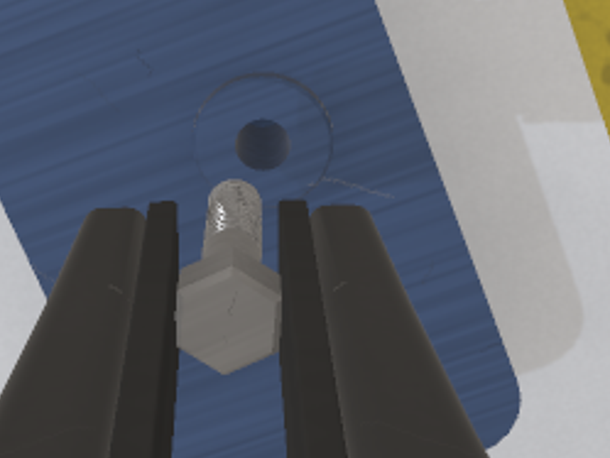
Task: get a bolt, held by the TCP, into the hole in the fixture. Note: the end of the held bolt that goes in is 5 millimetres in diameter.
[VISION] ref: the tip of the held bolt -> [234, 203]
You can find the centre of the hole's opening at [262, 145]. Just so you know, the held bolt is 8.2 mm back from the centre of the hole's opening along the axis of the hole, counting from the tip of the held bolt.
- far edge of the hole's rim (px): [261, 170]
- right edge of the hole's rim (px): [290, 146]
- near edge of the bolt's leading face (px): [235, 178]
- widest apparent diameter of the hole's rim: 55 px
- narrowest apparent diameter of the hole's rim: 51 px
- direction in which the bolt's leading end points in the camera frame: [0.01, -0.23, 0.97]
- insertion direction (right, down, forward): [0.01, -0.23, 0.97]
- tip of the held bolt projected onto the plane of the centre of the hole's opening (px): [237, 166]

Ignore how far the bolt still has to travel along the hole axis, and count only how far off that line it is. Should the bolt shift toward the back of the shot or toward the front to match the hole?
Toward the front

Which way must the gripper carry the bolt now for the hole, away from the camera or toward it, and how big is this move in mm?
Toward the camera, 2.3 mm.

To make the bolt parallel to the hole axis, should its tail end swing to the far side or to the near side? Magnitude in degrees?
0.0°
